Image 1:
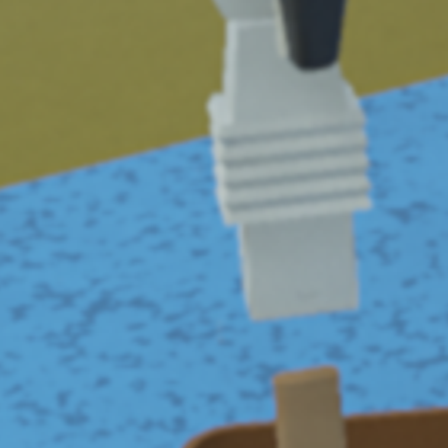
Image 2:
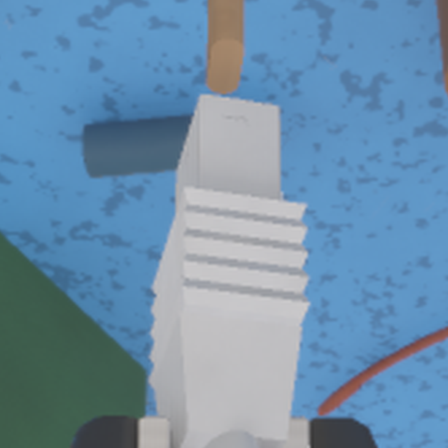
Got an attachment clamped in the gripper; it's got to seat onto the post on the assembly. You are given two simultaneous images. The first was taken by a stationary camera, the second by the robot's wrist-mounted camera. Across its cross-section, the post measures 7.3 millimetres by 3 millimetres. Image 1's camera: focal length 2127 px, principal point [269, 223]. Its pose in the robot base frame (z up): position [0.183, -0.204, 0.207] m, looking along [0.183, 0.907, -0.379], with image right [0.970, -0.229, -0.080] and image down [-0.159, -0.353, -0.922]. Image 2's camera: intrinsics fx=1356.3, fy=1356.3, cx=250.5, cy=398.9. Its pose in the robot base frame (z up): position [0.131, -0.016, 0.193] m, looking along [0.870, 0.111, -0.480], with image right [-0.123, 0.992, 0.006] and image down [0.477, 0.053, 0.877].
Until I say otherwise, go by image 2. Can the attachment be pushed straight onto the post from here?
No. Twist the attachment 6 deg counterclockwise, as seen from its back end. Then push it straight on.
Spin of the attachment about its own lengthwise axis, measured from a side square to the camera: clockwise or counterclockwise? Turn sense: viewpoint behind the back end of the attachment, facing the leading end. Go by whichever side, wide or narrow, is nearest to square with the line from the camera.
clockwise
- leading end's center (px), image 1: [301, 303]
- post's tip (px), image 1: [306, 374]
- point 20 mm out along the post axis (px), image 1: [291, 199]
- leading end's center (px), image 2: [226, 139]
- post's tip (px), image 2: [225, 67]
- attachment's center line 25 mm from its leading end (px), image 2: [225, 385]
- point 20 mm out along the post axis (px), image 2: [224, 247]
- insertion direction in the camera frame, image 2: [-0.01, -0.88, 0.48]
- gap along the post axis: 8.3 mm
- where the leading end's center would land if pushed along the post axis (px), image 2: [226, 68]
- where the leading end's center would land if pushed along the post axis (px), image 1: [307, 373]
